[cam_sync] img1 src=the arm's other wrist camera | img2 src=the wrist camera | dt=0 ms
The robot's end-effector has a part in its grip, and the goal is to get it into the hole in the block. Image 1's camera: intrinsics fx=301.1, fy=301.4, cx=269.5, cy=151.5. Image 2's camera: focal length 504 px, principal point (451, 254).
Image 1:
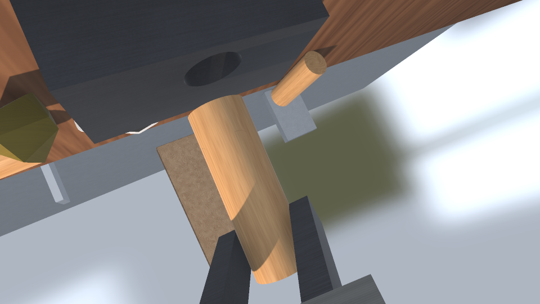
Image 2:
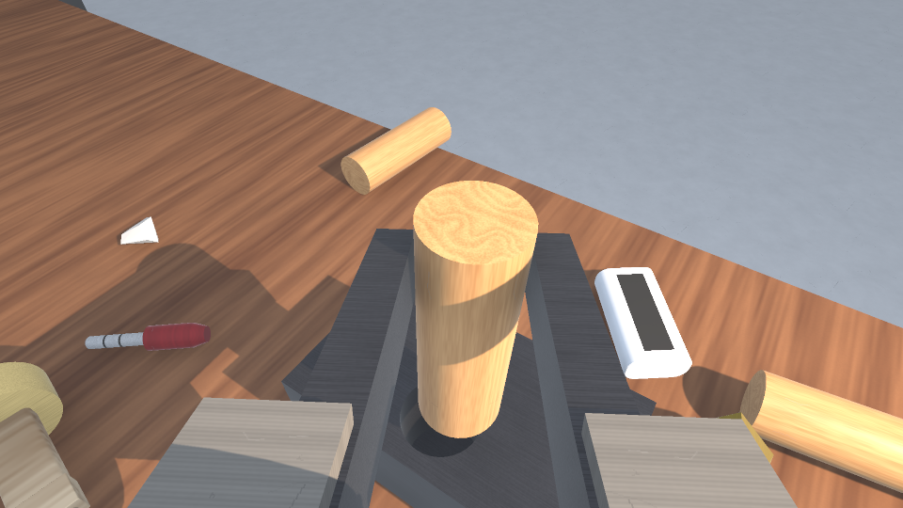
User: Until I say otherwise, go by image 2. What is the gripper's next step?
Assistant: Swing the part's rear end 2° left, pivoting on its tip. Shift the part 6.5 mm left and 2.9 mm away from the camera. Then guide it straight in.
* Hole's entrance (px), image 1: (213, 70)
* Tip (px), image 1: (215, 108)
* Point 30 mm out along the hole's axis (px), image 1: (239, 124)
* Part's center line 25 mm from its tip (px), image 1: (236, 155)
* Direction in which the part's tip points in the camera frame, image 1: [-0.40, -0.91, 0.07]
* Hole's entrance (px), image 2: (441, 415)
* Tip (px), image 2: (459, 398)
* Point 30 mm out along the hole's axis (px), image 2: (439, 372)
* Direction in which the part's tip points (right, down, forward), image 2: [-0.03, 0.69, 0.72]
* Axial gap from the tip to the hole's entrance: 18.1 mm
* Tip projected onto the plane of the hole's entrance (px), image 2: (459, 422)
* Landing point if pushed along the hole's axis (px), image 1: (199, 75)
